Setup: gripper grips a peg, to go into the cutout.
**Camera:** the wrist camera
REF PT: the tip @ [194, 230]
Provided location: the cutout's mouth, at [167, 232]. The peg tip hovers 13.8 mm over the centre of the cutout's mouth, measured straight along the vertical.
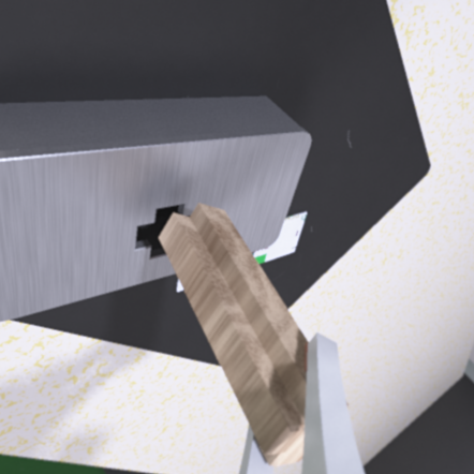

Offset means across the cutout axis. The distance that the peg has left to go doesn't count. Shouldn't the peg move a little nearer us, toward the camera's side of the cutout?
No
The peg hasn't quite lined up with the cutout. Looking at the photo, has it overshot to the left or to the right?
It has overshot to the right.
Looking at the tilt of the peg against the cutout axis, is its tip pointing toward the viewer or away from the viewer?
away
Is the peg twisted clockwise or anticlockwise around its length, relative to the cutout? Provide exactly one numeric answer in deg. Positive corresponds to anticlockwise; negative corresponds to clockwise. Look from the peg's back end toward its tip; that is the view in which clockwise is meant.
-21
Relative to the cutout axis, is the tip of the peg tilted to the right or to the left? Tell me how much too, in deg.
right, 7 deg
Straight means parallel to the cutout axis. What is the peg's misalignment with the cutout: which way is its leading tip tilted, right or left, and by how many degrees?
Right, 7 degrees
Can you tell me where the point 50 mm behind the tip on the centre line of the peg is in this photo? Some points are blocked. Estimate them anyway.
[241, 314]
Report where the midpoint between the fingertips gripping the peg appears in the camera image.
[292, 378]
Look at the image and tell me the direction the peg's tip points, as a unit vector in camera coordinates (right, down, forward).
[-0.50, -0.66, 0.56]
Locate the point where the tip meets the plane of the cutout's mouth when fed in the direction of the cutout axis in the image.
[178, 210]
